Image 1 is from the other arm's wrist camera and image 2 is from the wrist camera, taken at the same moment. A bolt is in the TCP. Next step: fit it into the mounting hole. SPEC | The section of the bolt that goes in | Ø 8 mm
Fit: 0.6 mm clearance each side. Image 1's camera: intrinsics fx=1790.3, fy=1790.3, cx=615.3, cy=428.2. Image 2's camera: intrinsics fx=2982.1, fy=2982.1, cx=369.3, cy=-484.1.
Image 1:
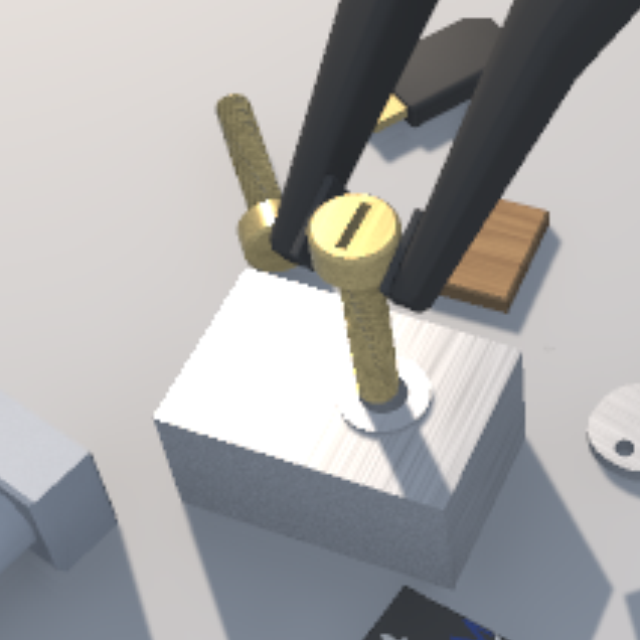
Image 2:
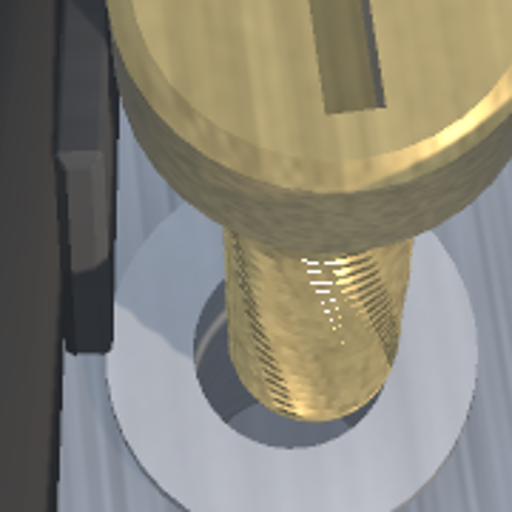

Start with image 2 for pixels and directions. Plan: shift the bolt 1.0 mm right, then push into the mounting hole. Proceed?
Not yet. That move goes the wrong way. Shift the bolt 1.0 mm left. Then guide it straight in.
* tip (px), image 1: (378, 386)
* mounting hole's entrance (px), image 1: (383, 392)
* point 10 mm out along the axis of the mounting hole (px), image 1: (378, 359)
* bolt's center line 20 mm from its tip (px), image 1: (367, 318)
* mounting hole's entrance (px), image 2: (292, 348)
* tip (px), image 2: (313, 338)
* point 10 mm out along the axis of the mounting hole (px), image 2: (295, 283)
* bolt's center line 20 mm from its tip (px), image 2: (321, 198)
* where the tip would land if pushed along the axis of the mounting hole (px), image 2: (313, 346)
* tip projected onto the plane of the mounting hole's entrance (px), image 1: (378, 391)
